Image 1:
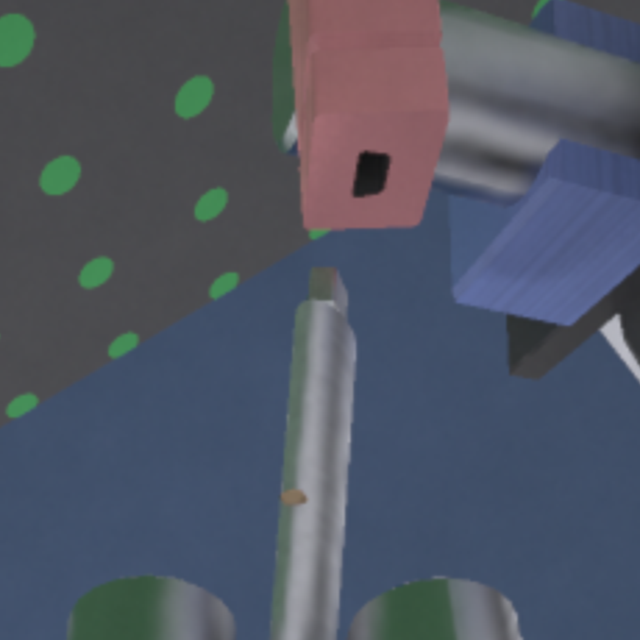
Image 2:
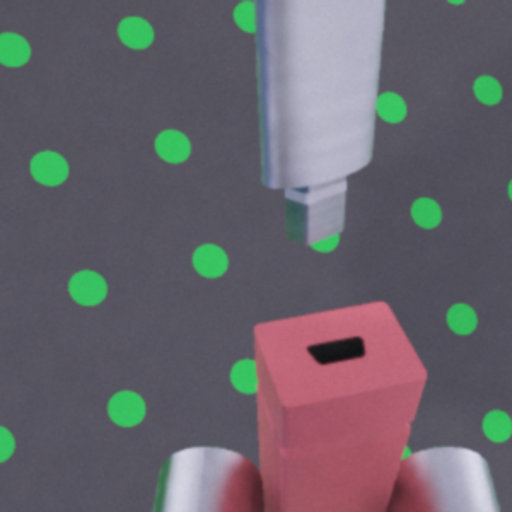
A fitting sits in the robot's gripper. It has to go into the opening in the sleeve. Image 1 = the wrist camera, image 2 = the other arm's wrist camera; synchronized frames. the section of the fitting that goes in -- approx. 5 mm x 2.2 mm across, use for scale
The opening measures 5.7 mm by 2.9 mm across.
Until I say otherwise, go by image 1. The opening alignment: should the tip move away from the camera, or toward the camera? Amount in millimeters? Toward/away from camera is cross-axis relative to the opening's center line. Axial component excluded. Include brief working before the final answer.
Image 1: tip at (330, 283), opening at (371, 174)
Image 2: tip at (317, 233), opening at (338, 350)
Let g be the gap along the axis, d the offset away from image 1's camera, and s the offset to the right in image 1
s ≈ -4.2 mm
In image 1 it looks 7.6 mm out along the axis: 0.78 g + 0.63 d + 0.02 s = 7.6
In image 2 it looks 9.1 mm out along the axis: 0.74 g - 0.37 d - 0.56 s = 9.1
Solving: g = 9.4 mm, d = 0.6 mm
=> toward, 0.6 mm

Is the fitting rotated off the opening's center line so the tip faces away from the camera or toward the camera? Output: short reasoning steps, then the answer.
If it were straight, the fitting would be seen about 56° from end-on
It's seen about 55° from end-on
Its rear end leans 56 - 55 = 1° toward the camera, so its tip points away from the camera
=> away

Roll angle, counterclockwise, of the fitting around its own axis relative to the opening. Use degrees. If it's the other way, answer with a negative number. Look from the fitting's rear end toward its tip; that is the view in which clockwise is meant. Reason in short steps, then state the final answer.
Across its tip, its midline runs from (317, 285) to (342, 281)
Matched to the opening, that would run from (317, 282) to (343, 284)
So it's rolled about 21° counterclockwise
=> 21

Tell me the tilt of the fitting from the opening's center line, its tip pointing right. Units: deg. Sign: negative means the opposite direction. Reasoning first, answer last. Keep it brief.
Tip at (330, 283)
30 mm back along its center line: (305, 617)
If it were straight, that would be at (354, 618)
The difference has a component of 48.0 px left
At about 12.45 px/mm, that's 48.0 / 12.45 = 3.9 mm
Its rear end leans asin(3.9 / 30) = 7° that way, so its tip points right
=> 7

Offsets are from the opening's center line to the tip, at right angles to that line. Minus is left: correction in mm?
4.2 mm

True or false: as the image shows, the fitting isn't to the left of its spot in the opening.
False
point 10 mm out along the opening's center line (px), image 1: (379, 278)
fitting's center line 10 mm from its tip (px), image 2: (320, 87)
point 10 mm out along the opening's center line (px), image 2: (349, 253)
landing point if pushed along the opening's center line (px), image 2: (311, 324)
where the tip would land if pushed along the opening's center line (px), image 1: (323, 187)
